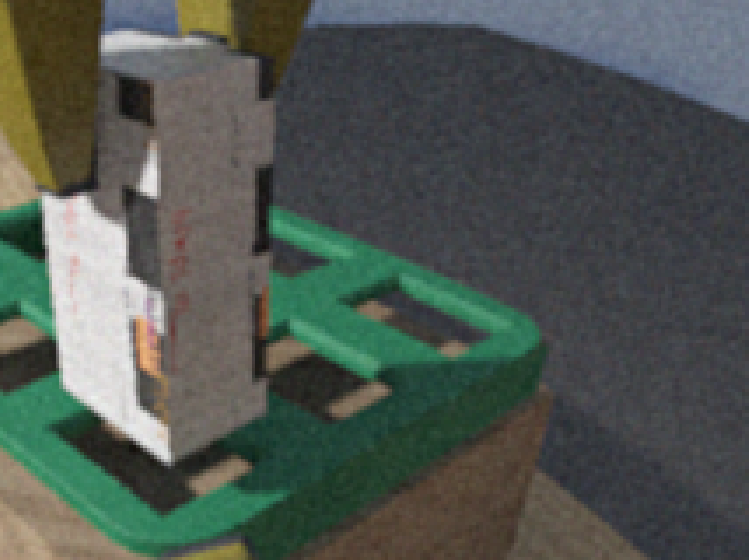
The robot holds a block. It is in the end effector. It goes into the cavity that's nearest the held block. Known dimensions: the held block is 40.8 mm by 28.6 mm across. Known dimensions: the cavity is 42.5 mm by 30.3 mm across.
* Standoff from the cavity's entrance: 10 mm
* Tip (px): [162, 400]

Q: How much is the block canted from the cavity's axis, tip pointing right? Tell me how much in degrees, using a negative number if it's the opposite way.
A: 1
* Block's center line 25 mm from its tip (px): [157, 307]

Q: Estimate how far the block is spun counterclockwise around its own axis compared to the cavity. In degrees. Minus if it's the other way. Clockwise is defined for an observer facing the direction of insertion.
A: -1
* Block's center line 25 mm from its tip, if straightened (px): [160, 306]

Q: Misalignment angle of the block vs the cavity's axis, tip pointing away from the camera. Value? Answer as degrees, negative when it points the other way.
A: 1
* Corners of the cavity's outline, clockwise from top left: [55, 427], [150, 383], [263, 455], [164, 509]
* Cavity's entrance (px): [156, 440]
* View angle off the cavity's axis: 55 degrees
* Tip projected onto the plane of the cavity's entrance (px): [163, 436]
